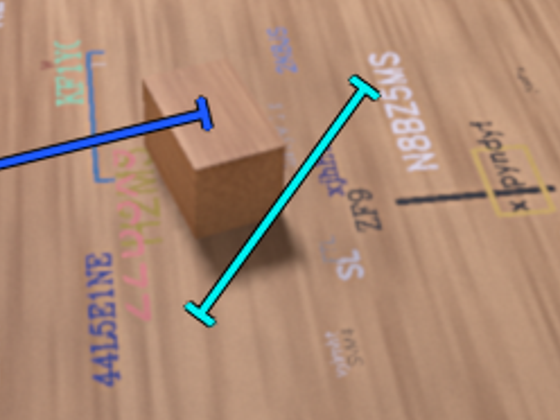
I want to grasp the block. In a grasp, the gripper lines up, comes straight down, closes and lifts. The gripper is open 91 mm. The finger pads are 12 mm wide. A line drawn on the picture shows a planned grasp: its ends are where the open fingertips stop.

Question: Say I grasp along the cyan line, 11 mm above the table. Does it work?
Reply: No
